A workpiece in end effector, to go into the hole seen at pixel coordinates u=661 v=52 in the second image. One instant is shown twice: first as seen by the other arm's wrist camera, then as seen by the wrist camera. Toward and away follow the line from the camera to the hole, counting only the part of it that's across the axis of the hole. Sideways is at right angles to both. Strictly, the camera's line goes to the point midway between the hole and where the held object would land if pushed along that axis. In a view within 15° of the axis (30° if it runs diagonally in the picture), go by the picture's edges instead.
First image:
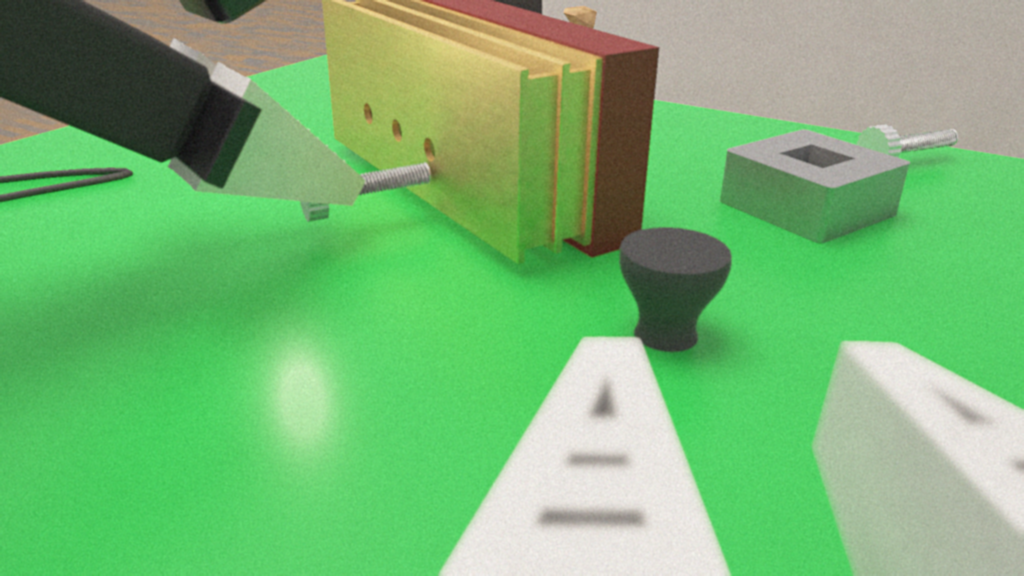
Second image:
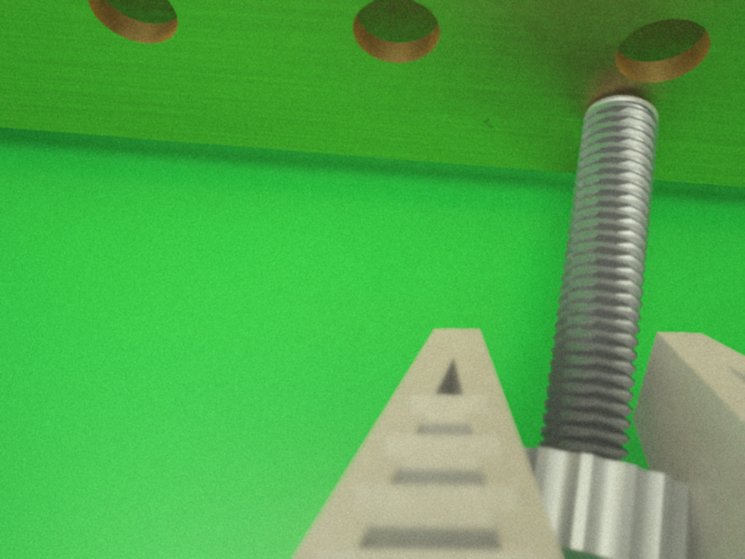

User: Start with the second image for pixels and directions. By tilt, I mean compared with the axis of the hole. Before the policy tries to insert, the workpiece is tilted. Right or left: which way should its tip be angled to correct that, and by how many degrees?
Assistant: Left, 8 degrees
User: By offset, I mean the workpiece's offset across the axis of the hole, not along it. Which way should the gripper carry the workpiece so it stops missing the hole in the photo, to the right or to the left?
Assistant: It should carry it to the right.
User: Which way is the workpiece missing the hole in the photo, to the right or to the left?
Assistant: It's missing it to the left.
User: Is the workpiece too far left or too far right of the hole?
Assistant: left
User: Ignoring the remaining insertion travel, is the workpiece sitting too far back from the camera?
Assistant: Yes.
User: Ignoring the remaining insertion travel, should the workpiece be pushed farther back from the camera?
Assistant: No.
